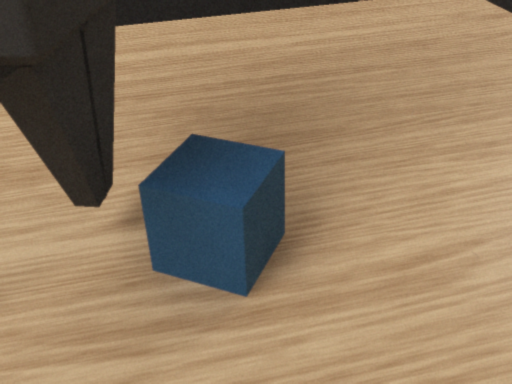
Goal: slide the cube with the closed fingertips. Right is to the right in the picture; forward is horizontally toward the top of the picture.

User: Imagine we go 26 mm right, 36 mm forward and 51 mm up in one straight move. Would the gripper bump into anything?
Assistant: No.
